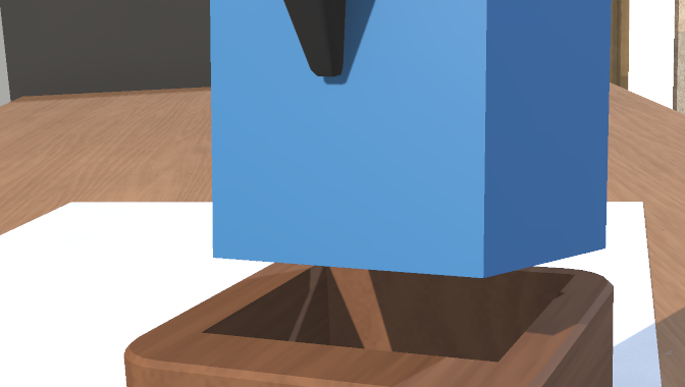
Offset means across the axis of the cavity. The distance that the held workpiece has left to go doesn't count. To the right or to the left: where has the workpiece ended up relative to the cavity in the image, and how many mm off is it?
To the right, 3 mm
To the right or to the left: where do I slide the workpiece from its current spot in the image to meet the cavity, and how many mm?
To the left, 3 mm
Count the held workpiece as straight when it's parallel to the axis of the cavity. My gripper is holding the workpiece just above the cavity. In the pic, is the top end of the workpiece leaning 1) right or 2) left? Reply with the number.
1
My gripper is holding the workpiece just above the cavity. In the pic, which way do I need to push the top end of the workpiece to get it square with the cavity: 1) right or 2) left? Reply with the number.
2
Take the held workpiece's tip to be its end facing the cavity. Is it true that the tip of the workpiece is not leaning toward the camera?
No
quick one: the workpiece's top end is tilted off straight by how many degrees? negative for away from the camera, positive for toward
-8°
